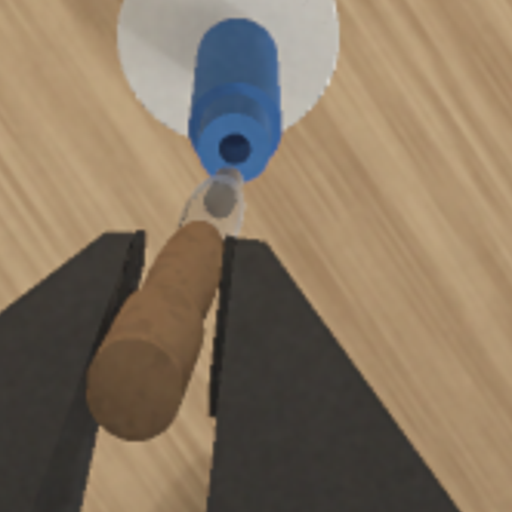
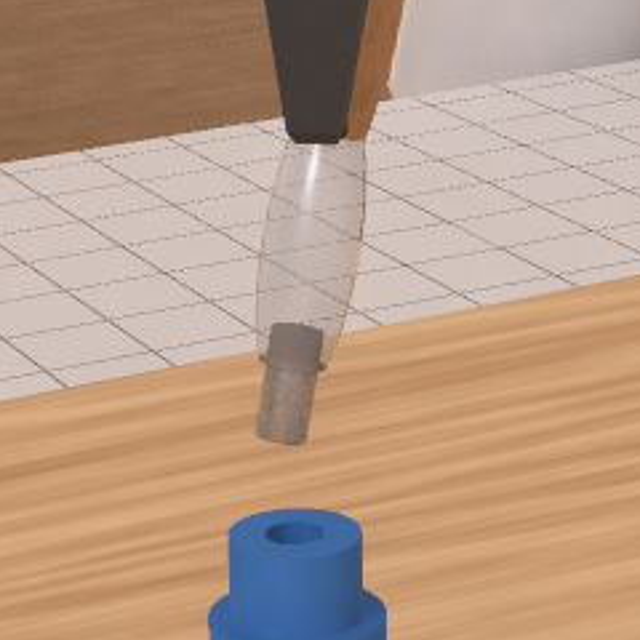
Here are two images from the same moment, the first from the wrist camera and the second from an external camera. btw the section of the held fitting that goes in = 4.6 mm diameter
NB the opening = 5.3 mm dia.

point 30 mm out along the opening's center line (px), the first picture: (231, 249)
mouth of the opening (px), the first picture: (234, 149)

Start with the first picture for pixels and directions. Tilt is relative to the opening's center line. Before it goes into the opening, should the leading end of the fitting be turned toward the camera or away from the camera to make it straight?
toward

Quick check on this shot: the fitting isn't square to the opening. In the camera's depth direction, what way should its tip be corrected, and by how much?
Toward the camera, 10°

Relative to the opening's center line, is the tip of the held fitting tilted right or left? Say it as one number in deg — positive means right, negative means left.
7

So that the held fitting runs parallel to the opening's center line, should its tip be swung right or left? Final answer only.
left
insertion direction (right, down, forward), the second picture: [0.05, 0.92, 0.38]
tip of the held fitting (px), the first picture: (228, 181)
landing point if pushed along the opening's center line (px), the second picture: (283, 529)
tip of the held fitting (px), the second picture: (280, 437)

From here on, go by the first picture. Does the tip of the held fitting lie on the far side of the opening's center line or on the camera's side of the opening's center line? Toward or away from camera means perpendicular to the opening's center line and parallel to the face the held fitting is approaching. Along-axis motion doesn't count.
far side

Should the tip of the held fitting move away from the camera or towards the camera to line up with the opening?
towards
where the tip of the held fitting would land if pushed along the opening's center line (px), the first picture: (229, 155)

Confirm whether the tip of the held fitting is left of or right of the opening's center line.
left

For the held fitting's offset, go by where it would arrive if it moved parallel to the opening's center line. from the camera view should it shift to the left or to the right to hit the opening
to the right
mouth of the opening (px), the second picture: (294, 533)
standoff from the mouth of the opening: 8.6 mm
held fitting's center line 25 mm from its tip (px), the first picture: (202, 239)
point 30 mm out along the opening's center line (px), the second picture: (285, 203)

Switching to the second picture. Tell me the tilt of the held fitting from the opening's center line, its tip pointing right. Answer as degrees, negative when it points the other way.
-10

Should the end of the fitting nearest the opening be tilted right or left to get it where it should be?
right
